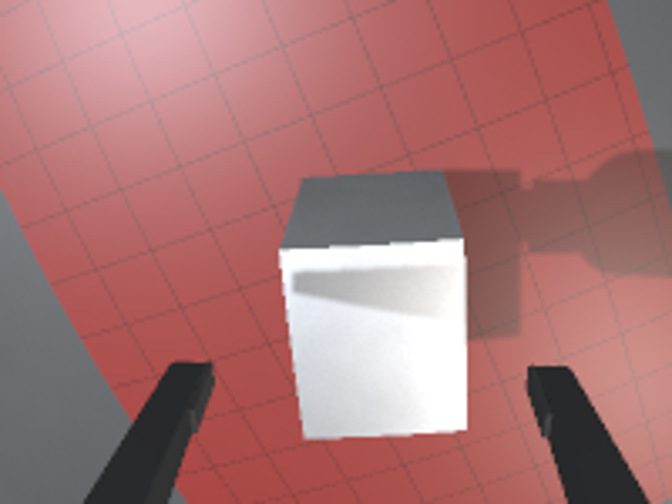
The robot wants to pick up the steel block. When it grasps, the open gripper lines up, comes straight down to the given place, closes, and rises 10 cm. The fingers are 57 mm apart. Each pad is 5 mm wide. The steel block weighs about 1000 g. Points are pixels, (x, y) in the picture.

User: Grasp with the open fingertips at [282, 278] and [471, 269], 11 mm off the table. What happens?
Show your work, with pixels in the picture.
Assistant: Way in: clear.
The fingers overlap it by 44 mm from their tips.
Width at the pads: 42 mm
Once gripped, the pads press on it head-on.
Weight: about 1000 g
Center of mass: [378, 297], 1 mm horizontally from the middle of where it's gripped
The pads can hold that.
Answer: It's held firmly, and lifts cleanly.
